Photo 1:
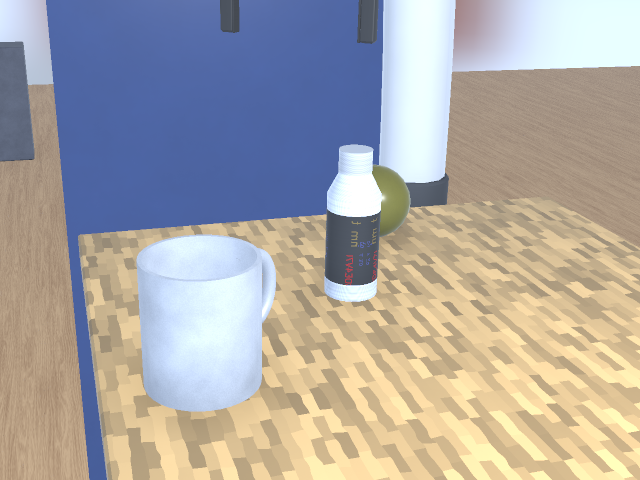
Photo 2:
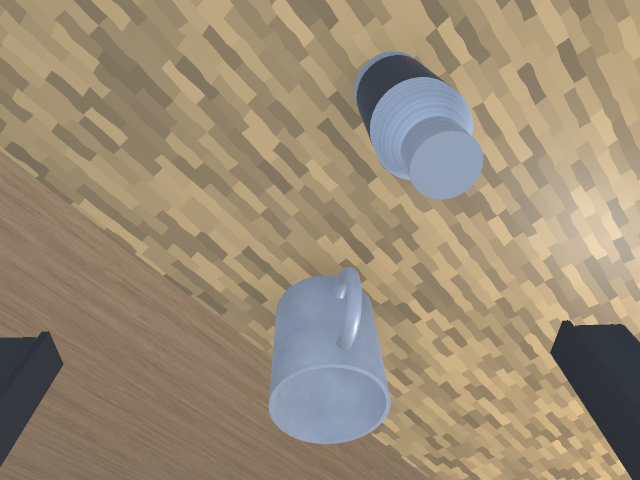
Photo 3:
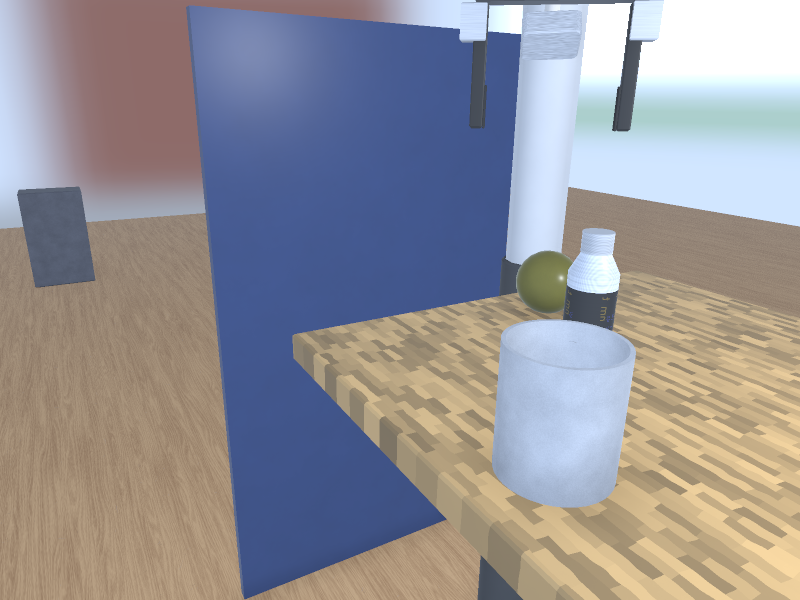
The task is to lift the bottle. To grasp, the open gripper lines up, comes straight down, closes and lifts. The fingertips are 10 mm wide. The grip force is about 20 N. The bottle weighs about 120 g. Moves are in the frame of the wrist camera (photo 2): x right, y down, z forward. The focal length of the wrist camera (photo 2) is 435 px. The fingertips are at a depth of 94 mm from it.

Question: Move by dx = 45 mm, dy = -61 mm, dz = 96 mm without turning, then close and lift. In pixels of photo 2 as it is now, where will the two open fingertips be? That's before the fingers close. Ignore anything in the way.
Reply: (295, 150) and (539, 147)

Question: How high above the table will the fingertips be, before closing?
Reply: 101 mm

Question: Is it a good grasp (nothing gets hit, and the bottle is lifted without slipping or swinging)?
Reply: Yes.
